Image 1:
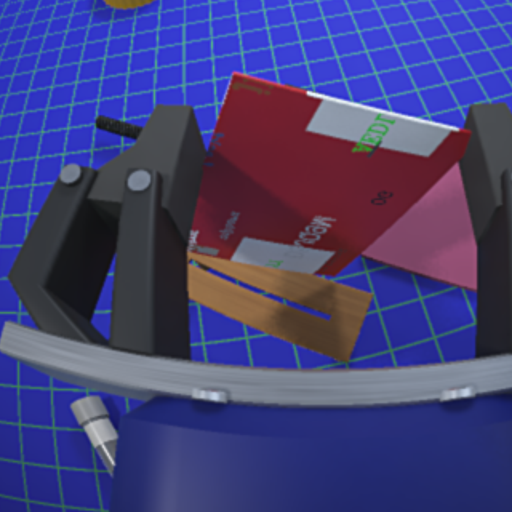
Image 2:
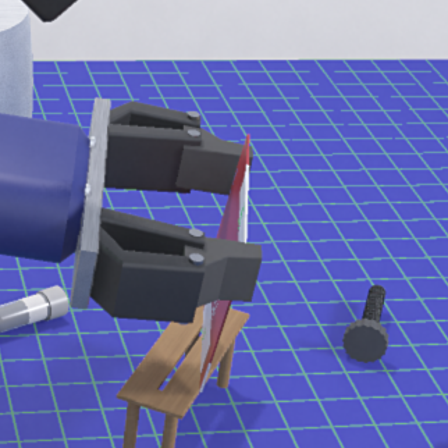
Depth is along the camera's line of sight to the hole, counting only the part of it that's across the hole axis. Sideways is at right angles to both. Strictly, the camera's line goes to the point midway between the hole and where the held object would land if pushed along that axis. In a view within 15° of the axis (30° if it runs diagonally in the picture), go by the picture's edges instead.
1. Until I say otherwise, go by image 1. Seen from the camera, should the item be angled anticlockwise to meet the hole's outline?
No
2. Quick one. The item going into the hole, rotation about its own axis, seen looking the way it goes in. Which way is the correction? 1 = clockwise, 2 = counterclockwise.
1
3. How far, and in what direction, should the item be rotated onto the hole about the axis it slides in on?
21 degrees clockwise
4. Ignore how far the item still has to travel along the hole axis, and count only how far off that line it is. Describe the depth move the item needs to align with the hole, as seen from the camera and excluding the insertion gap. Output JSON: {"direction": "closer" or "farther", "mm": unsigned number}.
{"direction": "closer", "mm": 3.4}
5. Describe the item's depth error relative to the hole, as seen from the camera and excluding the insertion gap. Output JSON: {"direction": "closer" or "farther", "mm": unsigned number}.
{"direction": "farther", "mm": 3.4}
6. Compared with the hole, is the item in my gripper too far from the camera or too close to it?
It's too far from the camera.
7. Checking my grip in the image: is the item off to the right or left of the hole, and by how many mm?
Right, 5.1 mm
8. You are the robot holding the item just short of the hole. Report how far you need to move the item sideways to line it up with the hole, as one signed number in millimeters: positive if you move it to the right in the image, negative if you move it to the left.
-5.1 mm
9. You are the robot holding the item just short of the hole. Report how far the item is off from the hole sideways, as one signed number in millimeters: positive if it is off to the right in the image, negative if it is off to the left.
+5.1 mm
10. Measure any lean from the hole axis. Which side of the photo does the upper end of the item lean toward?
The right.
